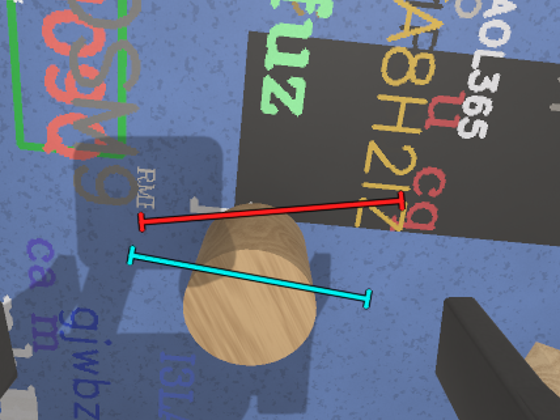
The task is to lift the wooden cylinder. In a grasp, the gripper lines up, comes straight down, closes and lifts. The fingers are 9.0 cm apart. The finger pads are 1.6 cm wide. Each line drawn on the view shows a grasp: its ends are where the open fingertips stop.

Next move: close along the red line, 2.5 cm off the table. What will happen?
A finger catches its edge, and pushes it aside.
